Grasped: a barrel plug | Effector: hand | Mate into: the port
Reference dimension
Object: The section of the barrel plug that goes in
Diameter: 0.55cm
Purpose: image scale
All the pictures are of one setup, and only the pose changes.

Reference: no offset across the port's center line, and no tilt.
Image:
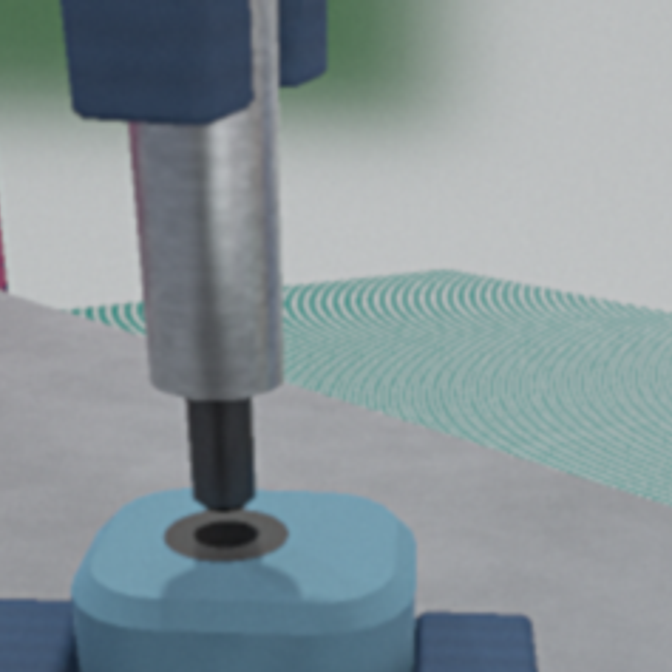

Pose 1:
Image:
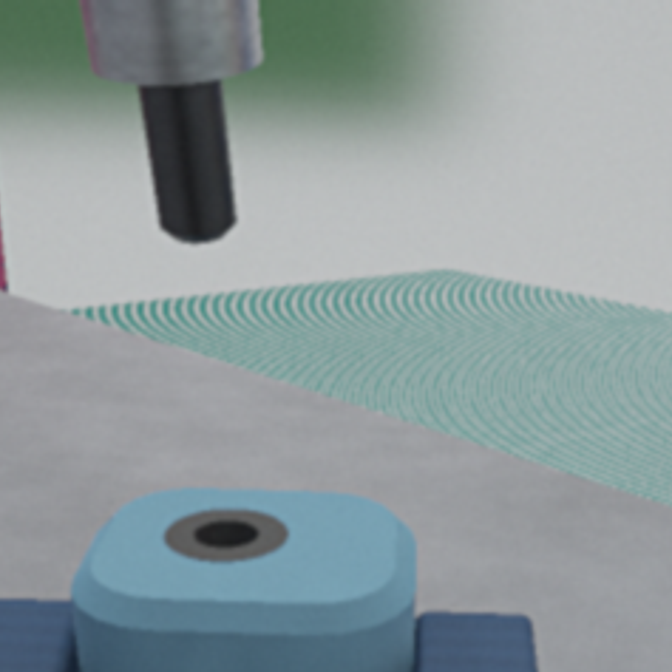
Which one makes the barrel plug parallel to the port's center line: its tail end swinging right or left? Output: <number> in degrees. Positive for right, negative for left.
4

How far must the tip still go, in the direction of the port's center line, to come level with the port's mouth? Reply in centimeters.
2.7 cm

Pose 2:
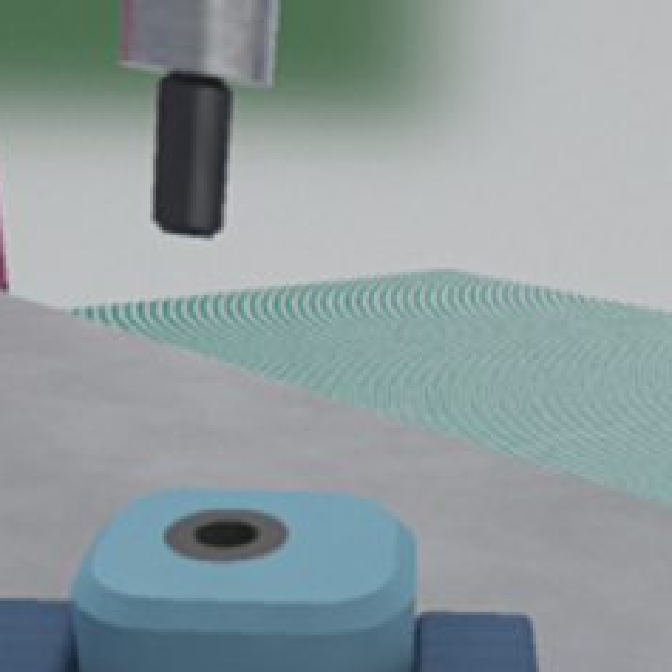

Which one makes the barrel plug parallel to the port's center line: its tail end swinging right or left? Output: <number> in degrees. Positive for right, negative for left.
-7

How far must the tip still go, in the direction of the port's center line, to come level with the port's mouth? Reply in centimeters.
2.5 cm
